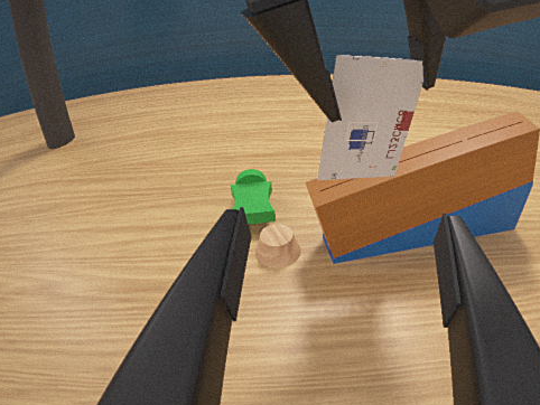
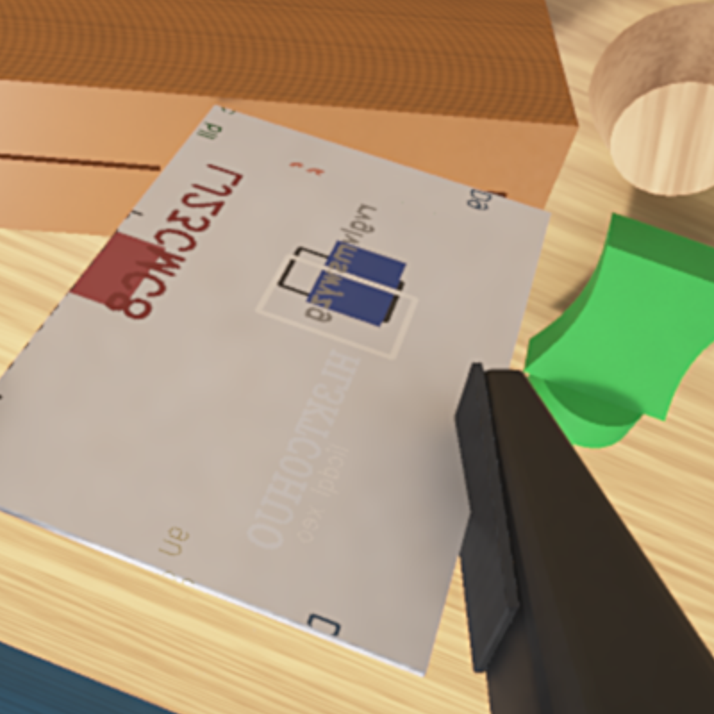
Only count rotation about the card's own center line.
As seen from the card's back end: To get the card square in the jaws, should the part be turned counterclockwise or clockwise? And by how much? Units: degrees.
Counterclockwise, 7°
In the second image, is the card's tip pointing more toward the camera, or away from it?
Away
